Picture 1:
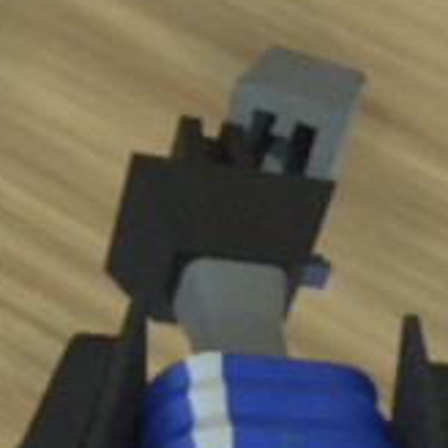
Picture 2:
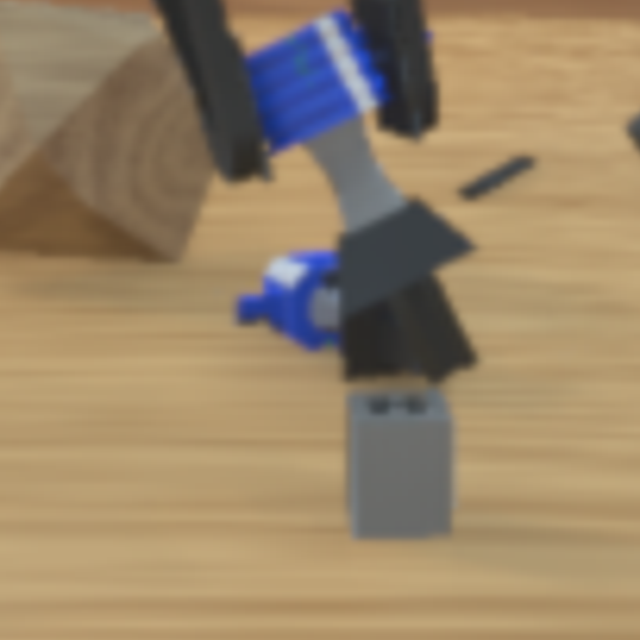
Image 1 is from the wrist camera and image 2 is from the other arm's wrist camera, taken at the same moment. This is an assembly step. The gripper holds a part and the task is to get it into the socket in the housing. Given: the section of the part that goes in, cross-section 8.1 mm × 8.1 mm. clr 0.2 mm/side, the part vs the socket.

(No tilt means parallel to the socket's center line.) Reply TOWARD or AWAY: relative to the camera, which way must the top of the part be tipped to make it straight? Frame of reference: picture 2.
TOWARD
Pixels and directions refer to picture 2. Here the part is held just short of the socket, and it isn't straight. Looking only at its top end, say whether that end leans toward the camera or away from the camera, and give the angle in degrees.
Away from the camera, 5°
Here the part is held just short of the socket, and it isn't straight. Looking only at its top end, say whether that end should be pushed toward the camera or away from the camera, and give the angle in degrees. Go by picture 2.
Toward the camera, 5°
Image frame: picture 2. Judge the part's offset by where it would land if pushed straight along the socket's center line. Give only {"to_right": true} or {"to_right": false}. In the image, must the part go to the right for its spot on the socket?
{"to_right": false}
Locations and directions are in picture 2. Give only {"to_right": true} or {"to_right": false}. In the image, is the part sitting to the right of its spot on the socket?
{"to_right": true}
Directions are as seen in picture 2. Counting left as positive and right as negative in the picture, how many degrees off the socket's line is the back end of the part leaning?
26°
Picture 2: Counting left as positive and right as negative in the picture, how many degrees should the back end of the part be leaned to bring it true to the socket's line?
-26°
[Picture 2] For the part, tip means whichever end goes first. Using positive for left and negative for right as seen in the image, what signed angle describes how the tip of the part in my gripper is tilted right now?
-26°
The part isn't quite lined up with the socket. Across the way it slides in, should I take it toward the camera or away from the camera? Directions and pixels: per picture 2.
toward
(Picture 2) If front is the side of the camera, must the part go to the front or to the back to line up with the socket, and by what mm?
To the front, 1.8 mm.
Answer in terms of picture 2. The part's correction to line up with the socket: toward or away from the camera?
Toward
